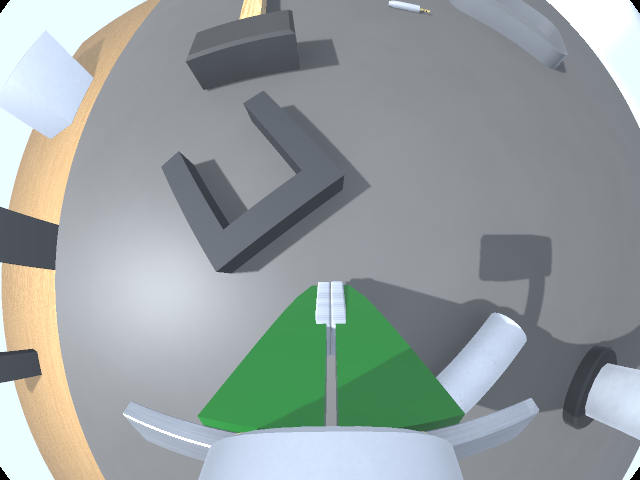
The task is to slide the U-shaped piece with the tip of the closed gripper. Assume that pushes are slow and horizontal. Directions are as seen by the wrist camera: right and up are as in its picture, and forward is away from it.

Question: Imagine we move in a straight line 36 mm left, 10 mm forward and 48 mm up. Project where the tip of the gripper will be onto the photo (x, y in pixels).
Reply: [264, 203]

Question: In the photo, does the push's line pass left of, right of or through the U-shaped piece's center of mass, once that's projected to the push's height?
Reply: Through it

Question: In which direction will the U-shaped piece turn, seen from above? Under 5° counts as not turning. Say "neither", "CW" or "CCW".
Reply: neither

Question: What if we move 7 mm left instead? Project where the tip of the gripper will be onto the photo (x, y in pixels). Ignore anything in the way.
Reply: [316, 295]

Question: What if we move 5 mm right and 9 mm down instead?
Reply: [340, 311]
